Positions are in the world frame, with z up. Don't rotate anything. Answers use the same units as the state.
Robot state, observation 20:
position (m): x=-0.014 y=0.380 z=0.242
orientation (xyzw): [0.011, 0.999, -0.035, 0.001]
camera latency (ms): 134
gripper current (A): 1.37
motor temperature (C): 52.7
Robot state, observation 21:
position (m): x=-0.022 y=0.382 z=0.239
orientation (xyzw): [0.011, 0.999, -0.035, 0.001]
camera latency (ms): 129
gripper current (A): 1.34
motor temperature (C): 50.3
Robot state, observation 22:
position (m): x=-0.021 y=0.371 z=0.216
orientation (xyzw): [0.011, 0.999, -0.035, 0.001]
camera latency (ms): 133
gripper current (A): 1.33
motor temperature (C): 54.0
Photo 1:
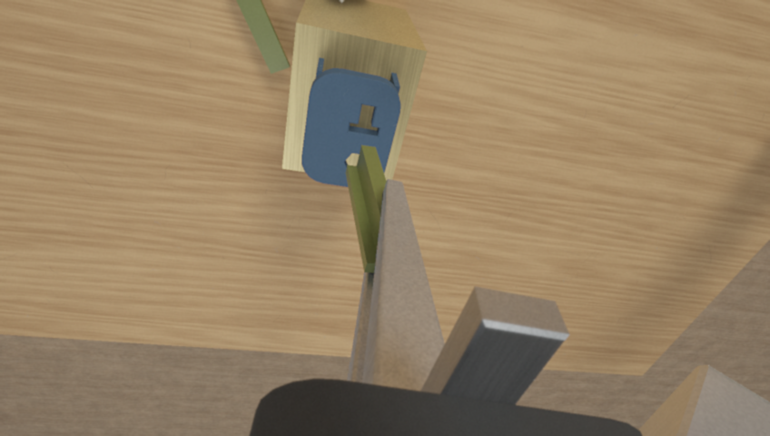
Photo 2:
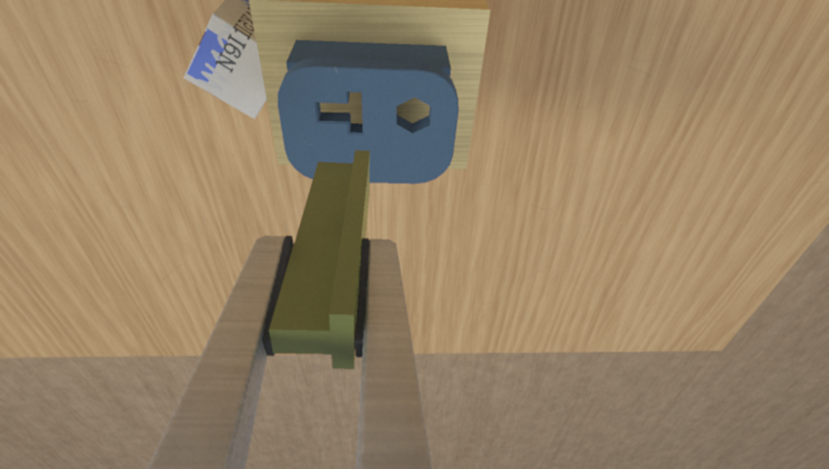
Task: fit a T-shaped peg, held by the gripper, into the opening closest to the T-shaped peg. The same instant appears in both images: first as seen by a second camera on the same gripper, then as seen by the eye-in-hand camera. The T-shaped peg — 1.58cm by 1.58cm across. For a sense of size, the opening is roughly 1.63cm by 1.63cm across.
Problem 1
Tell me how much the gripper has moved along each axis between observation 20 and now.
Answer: x=-0.007 y=-0.009 z=-0.026

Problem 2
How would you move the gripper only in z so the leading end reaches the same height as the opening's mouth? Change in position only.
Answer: x=0.000 y=0.000 z=-0.036

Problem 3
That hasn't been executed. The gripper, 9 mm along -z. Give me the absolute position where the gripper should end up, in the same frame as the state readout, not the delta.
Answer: x=-0.021 y=0.371 z=0.207
